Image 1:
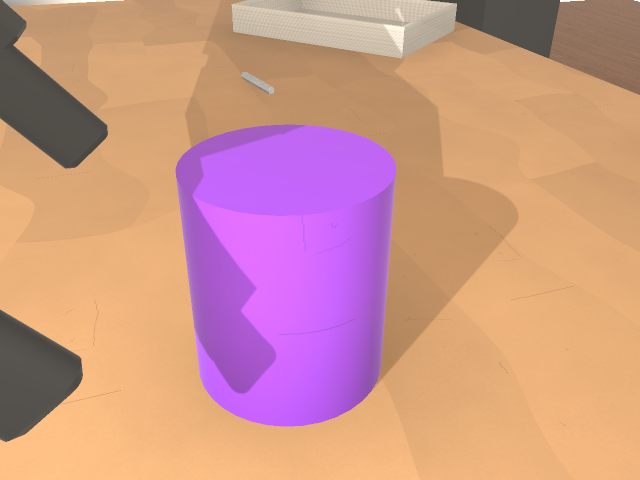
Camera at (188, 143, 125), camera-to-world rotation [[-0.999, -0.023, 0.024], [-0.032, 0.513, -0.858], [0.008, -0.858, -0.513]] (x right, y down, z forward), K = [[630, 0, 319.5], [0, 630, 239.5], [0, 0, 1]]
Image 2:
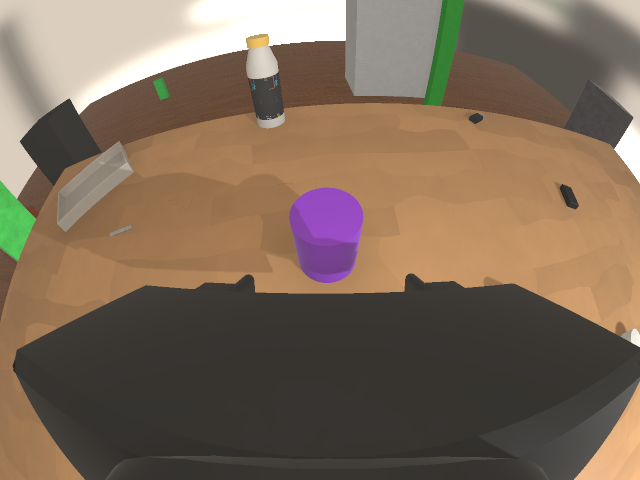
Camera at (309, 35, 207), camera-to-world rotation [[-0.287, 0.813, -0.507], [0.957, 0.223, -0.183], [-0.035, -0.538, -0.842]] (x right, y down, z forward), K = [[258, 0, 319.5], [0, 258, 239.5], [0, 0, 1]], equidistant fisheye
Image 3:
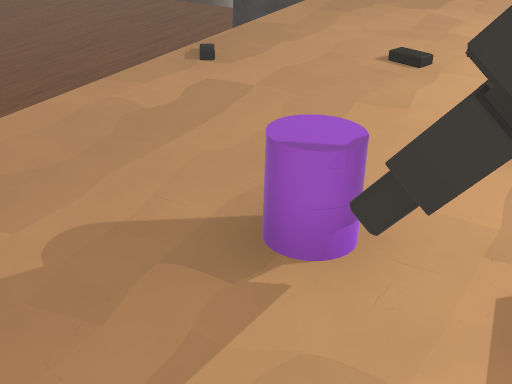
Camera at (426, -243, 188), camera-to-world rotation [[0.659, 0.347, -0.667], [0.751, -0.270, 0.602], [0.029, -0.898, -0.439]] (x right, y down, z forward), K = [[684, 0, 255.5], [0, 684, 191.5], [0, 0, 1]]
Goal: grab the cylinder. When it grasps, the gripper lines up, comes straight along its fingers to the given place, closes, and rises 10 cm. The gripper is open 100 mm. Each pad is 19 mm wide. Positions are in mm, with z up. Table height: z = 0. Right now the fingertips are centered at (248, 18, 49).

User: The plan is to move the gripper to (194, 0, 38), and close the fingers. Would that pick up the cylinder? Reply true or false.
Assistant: true

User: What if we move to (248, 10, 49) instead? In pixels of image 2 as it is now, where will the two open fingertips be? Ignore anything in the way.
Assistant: (245, 283) and (393, 283)

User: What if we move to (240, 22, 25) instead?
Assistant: (272, 290) and (402, 289)

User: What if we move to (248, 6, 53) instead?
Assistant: (238, 279) and (387, 279)

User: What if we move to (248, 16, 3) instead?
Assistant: (267, 306) and (386, 306)

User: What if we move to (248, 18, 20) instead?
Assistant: (265, 300) and (394, 300)

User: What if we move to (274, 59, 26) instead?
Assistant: (304, 347) and (442, 340)

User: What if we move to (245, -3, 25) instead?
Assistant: (240, 287) and (369, 287)

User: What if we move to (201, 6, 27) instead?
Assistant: (271, 243) and (391, 242)
